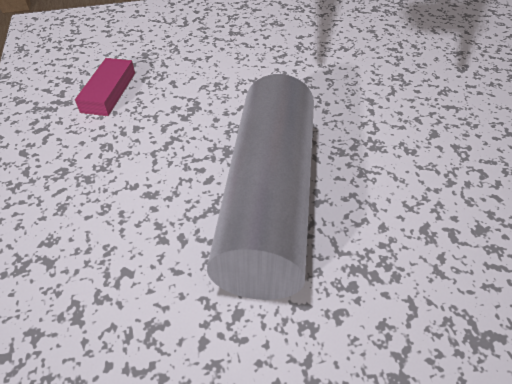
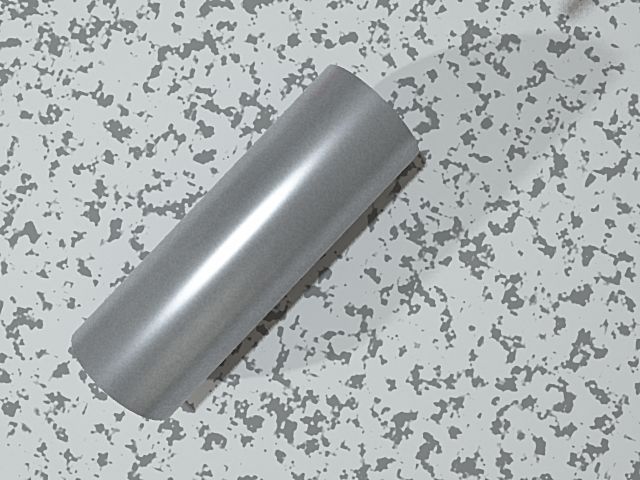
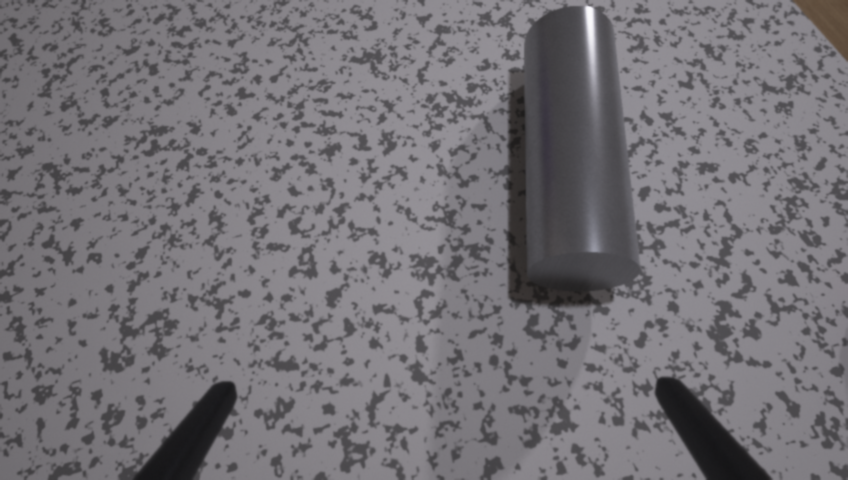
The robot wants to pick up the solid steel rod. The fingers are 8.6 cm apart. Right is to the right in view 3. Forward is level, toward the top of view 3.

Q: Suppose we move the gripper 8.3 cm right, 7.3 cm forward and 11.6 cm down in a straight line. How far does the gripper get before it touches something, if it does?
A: About 12.9 cm
